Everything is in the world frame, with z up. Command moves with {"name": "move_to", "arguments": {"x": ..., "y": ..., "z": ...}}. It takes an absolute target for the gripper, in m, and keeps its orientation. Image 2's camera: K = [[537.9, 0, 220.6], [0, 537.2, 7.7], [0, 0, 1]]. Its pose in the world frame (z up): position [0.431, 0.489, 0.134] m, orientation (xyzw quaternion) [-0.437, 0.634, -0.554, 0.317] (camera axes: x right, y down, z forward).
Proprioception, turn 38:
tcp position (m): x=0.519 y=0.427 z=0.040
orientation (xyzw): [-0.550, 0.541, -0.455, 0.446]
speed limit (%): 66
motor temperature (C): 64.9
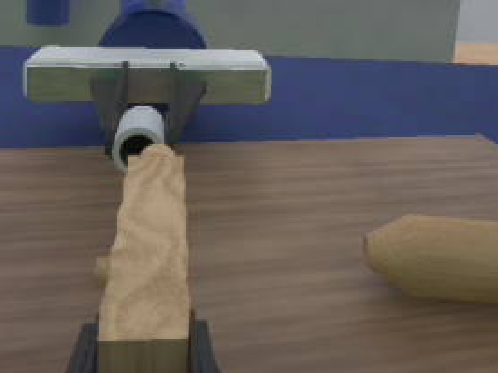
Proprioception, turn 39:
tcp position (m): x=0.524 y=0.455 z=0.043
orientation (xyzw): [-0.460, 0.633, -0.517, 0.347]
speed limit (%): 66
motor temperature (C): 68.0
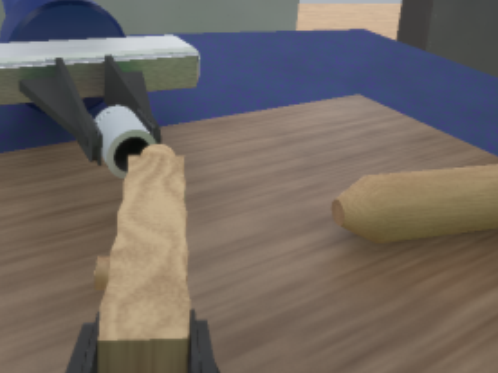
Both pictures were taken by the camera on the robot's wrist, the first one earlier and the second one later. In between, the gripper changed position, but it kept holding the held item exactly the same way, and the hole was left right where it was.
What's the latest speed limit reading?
66%
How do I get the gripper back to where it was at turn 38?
{"name": "move_to", "arguments": {"x": 0.519, "y": 0.427, "z": 0.040}}
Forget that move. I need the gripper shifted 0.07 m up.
{"name": "move_to", "arguments": {"x": 0.524, "y": 0.455, "z": 0.113}}
